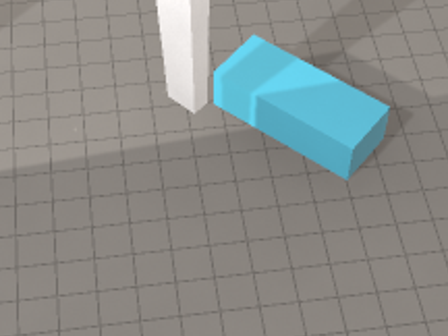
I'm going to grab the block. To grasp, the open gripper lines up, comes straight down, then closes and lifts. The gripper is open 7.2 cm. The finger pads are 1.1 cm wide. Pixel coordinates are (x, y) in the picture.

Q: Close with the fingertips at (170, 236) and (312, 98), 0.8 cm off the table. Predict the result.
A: A finger hits the block on the way in.
